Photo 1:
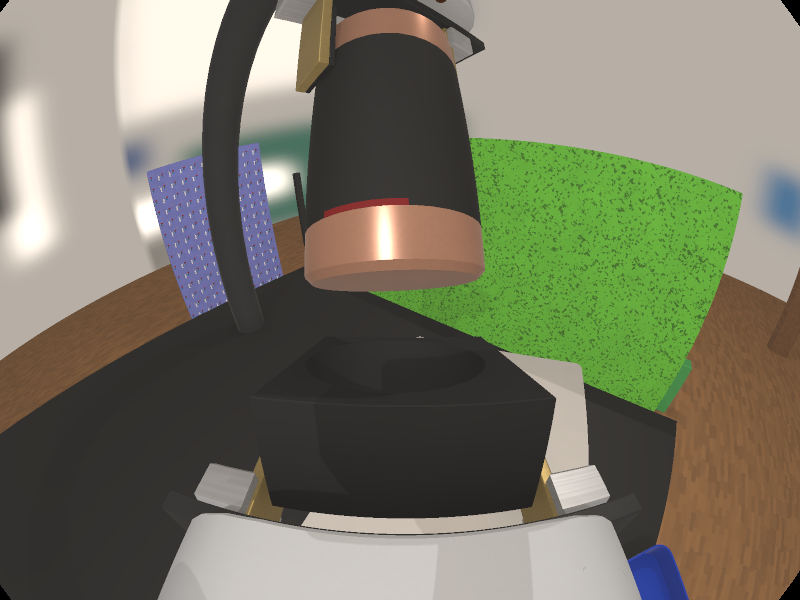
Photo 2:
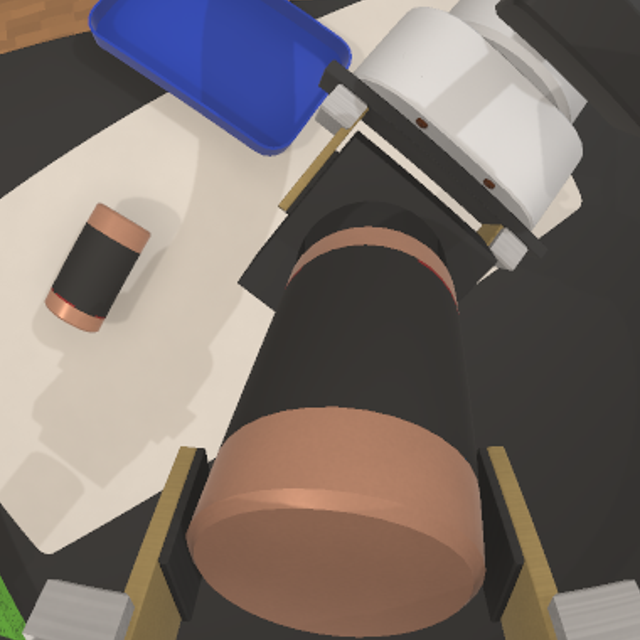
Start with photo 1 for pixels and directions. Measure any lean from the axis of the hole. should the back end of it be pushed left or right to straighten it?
right
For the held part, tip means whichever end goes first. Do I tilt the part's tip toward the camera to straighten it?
No.
